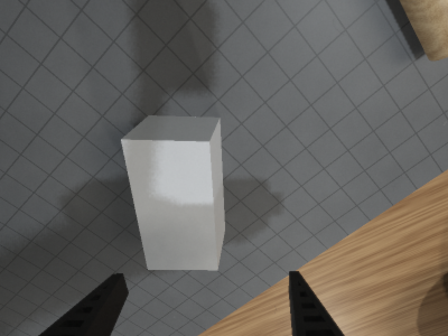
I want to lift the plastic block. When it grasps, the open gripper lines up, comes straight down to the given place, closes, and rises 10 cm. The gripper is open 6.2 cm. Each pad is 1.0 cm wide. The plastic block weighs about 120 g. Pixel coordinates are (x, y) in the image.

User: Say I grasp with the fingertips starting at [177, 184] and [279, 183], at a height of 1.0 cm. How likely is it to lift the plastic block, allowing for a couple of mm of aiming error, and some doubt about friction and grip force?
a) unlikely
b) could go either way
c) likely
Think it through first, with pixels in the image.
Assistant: Way in: a finger hits the plastic block at [162, 202].
Answer: a
